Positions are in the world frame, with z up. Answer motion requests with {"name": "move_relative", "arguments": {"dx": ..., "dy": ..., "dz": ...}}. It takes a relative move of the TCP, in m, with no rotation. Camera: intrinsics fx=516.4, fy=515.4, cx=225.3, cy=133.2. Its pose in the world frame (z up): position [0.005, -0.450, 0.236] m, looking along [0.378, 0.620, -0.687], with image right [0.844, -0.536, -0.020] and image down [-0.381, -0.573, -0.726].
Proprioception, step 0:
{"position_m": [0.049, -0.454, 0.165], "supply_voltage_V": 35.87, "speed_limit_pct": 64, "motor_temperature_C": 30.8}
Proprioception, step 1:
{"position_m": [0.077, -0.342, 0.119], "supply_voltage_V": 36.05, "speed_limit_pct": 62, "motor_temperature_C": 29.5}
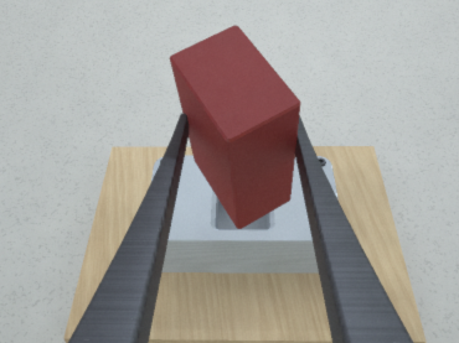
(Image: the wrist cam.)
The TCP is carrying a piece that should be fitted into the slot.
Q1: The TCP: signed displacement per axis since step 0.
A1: [0.028, 0.112, -0.046]

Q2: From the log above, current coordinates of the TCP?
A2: [0.077, -0.342, 0.119]

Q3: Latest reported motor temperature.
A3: 29.5 C

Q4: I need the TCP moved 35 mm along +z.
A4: {"name": "move_relative", "arguments": {"dx": 0.000, "dy": 0.000, "dz": 0.035}}
